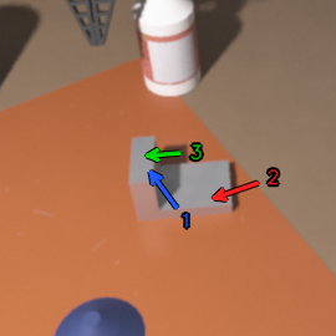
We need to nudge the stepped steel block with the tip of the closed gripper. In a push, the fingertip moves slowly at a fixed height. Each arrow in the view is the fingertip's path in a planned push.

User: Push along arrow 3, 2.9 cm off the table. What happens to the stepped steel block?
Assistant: It slides, and turns counterclockwise by about 20° (seen from above).

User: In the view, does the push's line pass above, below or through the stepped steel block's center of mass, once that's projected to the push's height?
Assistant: Above it

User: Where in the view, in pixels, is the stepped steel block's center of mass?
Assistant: [167, 182]
